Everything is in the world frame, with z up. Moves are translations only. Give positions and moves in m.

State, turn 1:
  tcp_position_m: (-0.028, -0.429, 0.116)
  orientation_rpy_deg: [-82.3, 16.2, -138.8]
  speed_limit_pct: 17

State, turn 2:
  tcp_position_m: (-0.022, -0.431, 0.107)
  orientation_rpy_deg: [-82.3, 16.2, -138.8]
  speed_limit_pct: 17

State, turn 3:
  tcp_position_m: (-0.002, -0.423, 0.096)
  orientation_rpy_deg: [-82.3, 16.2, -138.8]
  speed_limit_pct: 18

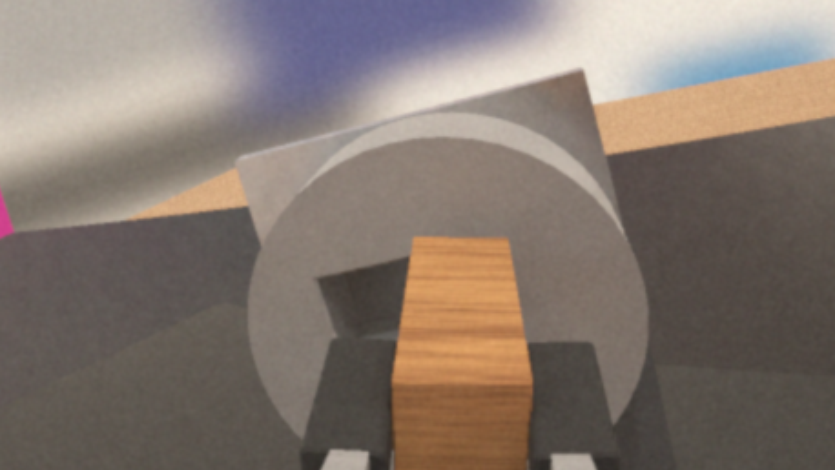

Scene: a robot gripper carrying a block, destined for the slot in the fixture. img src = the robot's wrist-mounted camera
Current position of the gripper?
(-0.002, -0.423, 0.096)
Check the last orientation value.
[-82.3, 16.2, -138.8]
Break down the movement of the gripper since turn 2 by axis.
(0.020, 0.008, -0.011)
